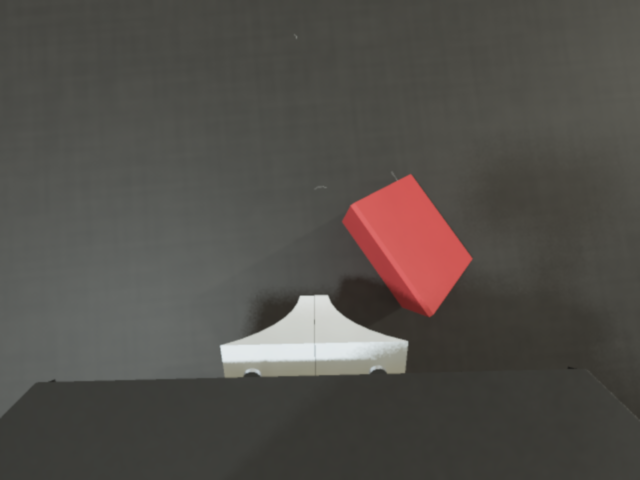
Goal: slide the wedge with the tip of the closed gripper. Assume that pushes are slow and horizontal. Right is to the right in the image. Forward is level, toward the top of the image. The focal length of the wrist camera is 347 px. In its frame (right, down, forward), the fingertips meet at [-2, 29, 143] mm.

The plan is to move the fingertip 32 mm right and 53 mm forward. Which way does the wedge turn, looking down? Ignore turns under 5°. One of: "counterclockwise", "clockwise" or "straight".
clockwise

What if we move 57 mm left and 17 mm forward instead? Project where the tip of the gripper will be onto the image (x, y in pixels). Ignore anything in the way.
[177, 269]
